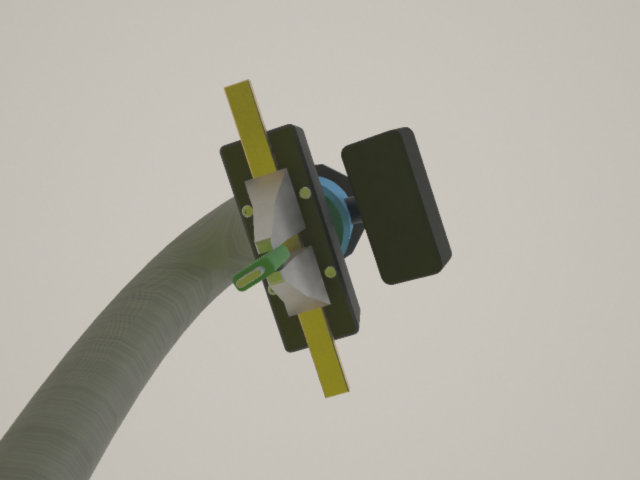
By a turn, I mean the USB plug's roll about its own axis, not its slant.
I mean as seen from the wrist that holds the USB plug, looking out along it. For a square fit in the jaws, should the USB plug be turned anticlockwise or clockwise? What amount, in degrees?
anticlockwise, 15°
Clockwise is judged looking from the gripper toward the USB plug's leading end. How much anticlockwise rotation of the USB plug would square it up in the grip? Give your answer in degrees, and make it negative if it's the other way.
15
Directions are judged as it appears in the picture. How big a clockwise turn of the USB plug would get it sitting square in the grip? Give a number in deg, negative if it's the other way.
15
